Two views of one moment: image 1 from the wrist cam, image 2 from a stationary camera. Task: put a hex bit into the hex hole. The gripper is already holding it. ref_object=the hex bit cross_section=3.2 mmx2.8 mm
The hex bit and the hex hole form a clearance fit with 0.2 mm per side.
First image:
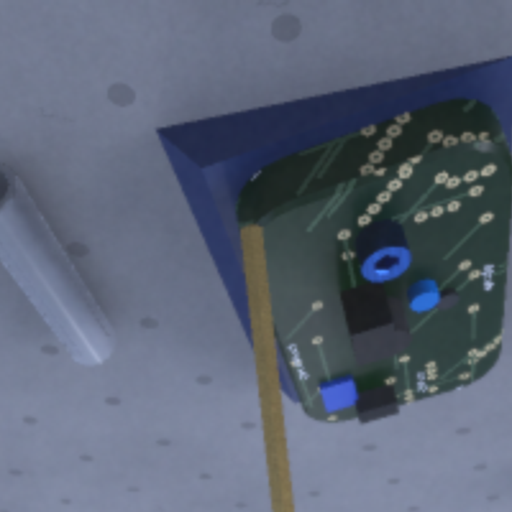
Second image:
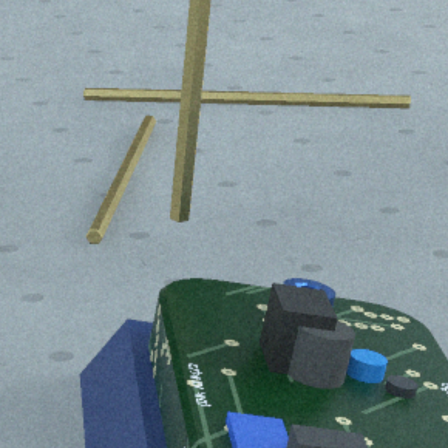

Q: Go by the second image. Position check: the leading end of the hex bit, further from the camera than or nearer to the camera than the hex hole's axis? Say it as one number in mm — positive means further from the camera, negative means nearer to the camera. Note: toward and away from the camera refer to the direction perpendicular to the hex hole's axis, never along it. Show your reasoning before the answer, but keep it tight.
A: The second image: tip at (179, 217), hex hole at (309, 288)
The first image: tip at (251, 229), hex hole at (386, 264)
Let g be the gap along the axis, d the offset away from the second image's camera, and s the offset to the right in the second image
s ≈ -19.9 mm
In the second image it looks 5.7 mm out along the axis: 0.94 g + 0.33 d + 0.02 s = 5.7
In the first image it looks -10.1 mm out along the axis: 0.8 g - 0.57 d + 0.17 s = -10.1
Solving: g = 1.6 mm, d = 14.0 mm
Answer: 14.0
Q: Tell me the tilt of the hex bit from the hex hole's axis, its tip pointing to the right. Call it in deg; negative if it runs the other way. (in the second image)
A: 4
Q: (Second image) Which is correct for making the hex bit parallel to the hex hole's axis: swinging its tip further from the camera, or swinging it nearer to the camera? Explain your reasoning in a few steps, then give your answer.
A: If it were straight, the hex bit would be seen about 72° from end-on
It's seen about 59° from end-on
Its rear end leans 72 - 59 = 13° nearer to the camera, so its tip points further from the camera
Answer: nearer
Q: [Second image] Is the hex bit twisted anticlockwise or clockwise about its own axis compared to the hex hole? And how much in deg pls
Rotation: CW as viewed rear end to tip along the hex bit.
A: Can't tell exactly from this view: somewhere between 22° clockwise and 10° anticlockwise. A closer look or another angle would help.
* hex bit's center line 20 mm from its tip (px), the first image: (268, 378)
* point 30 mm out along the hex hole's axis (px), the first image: (437, 443)
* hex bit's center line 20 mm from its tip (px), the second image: (191, 94)
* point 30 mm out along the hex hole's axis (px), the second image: (360, 75)
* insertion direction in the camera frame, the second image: [-0.17, 0.92, 0.35]
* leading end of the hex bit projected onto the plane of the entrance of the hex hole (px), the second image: (177, 227)
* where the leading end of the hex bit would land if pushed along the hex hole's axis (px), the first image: (249, 220)
